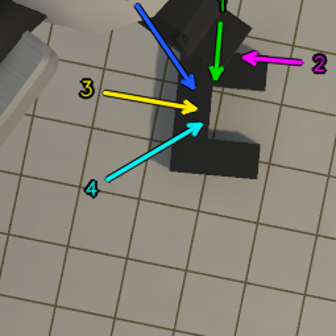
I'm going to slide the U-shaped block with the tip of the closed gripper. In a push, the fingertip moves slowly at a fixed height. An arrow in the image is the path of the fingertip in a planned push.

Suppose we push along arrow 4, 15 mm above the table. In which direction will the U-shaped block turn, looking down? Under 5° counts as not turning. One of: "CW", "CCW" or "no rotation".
CCW
